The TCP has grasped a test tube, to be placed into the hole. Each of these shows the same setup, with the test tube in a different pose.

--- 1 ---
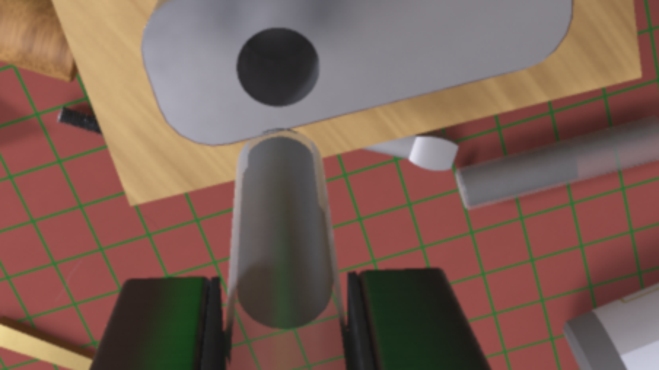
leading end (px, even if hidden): (279, 165)
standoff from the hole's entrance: 27.5 mm

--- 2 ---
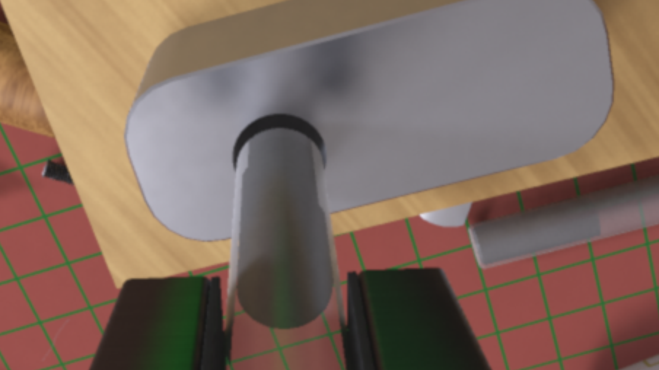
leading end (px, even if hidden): (279, 165)
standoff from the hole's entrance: 3.3 mm

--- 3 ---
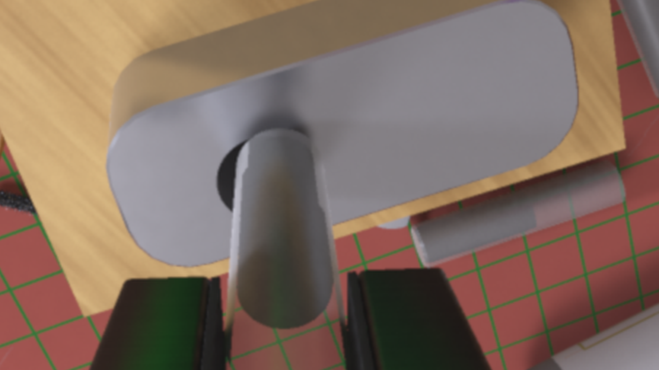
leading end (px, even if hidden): (279, 165)
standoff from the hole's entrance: 2.9 mm

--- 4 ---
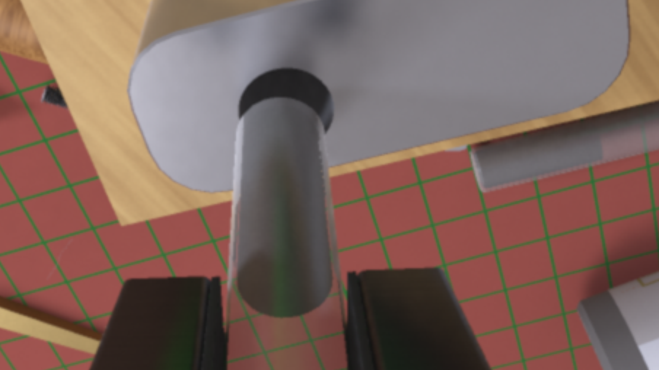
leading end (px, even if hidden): (280, 133)
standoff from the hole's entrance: 4.6 mm

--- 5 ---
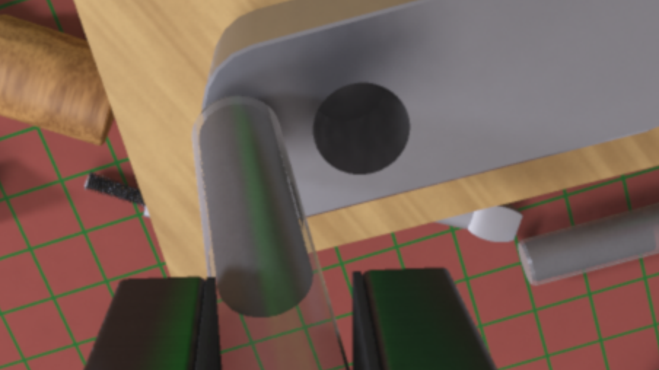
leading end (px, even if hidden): (235, 131)
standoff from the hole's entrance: 1.7 mm

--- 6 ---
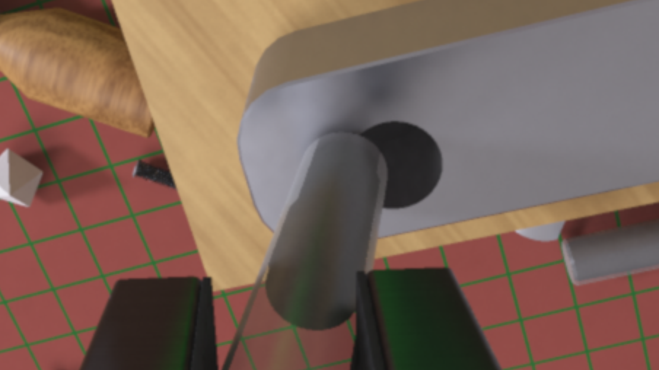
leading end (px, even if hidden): (344, 169)
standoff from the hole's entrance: 0.9 mm

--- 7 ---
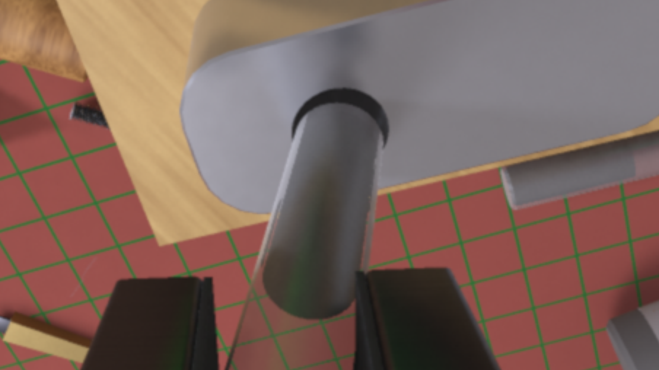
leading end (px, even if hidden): (339, 139)
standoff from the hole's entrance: 1.3 mm

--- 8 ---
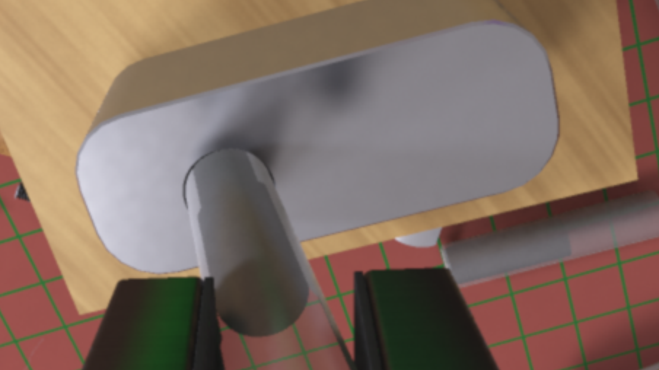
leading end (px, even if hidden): (228, 187)
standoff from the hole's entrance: 3.2 mm
